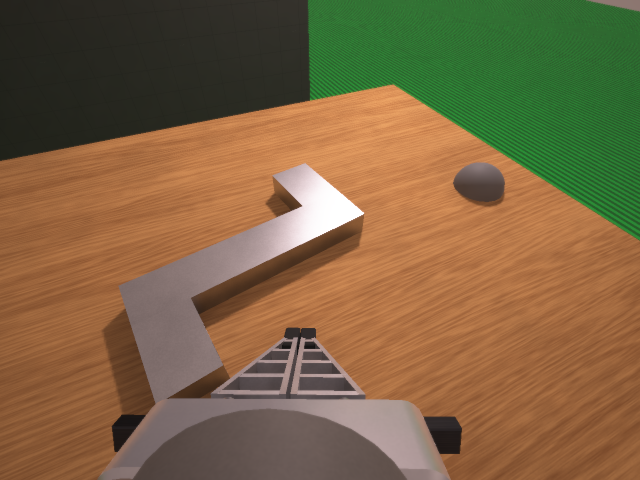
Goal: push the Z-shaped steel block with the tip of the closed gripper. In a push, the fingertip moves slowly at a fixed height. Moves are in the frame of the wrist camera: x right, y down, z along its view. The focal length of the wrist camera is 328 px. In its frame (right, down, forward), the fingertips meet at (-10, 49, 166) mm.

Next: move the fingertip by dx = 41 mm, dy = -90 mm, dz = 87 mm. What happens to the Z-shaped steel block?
It slides, and turns counterclockwise by about 10° (seen from above).

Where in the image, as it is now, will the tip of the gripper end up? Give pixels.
(360, 186)

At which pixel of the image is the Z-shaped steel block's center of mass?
(256, 254)
